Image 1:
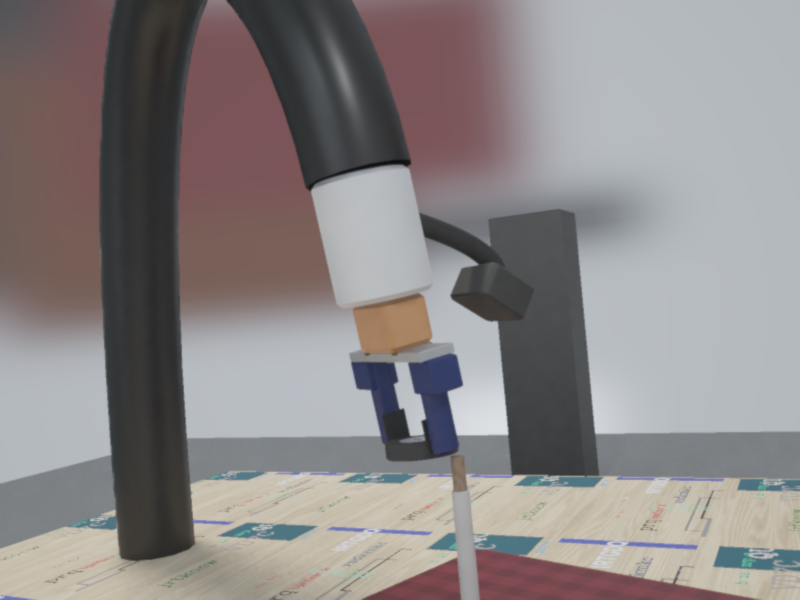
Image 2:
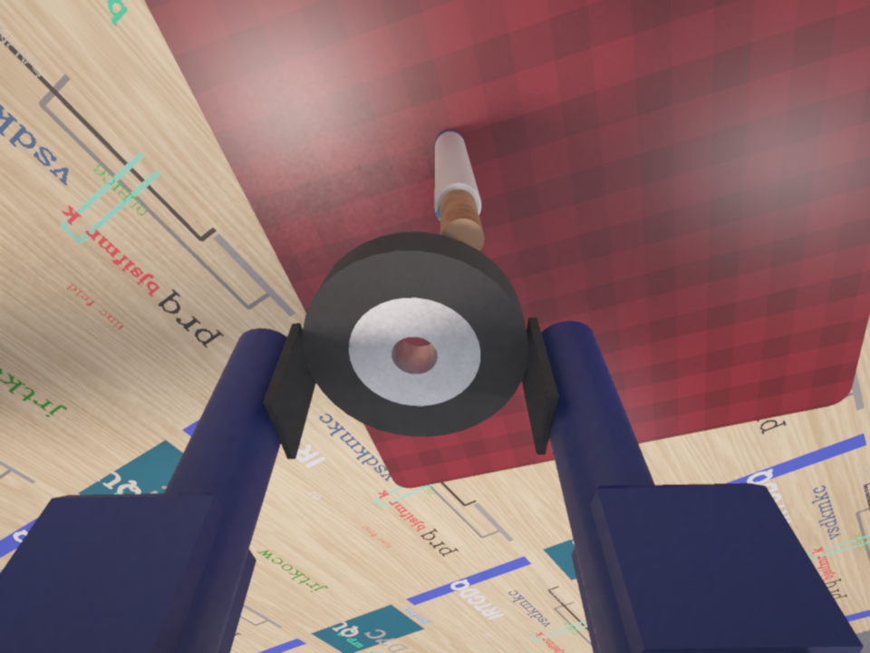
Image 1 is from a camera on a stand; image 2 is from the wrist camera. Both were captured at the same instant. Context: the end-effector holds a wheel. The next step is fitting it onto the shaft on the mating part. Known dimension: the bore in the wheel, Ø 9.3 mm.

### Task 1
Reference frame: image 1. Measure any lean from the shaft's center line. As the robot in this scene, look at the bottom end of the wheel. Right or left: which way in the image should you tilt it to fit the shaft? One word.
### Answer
left
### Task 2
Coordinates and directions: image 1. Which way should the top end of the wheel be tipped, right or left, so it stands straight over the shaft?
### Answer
It should be tipped right.
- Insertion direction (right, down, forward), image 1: [0.09, 1.00, -0.01]
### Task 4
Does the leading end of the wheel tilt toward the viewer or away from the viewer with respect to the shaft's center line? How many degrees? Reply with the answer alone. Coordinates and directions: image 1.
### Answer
Toward, 3°
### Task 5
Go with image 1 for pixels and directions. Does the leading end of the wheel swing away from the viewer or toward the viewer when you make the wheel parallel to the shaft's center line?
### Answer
Away
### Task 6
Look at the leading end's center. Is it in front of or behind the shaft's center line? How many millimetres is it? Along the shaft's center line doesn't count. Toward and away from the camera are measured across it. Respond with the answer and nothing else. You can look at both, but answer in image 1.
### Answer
In front, 2.3 mm
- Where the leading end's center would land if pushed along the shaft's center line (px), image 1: (422,459)
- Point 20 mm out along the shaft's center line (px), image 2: (468,284)
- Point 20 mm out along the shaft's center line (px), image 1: (454,424)
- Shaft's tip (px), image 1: (457,456)
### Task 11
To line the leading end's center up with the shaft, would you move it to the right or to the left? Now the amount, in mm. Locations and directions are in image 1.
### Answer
Right, 21.4 mm
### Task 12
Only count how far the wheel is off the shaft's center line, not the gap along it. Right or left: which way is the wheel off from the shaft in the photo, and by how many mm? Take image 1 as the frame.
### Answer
Left, 21.4 mm
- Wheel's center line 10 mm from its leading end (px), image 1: (420,439)
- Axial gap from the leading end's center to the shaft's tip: 2.8 mm
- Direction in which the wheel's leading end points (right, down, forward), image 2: [0.05, -0.53, 0.85]
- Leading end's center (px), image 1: (422,455)
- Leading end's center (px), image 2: (418,329)
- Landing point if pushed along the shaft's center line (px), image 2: (419,322)
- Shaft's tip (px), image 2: (462,239)
